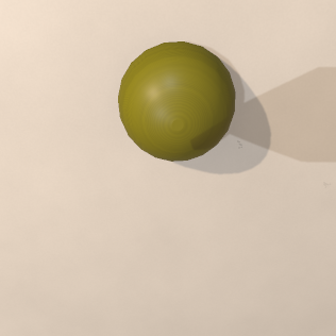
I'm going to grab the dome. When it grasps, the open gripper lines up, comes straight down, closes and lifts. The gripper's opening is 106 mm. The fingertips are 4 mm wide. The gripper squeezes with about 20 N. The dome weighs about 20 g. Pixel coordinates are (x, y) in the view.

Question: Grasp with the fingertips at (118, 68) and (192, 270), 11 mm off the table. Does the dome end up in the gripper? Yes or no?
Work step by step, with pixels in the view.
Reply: Way in: clear.
The fingers overlap it by 9 mm from their tips.
They only catch its edge, so the first finger pushes it aside.
Answer: No
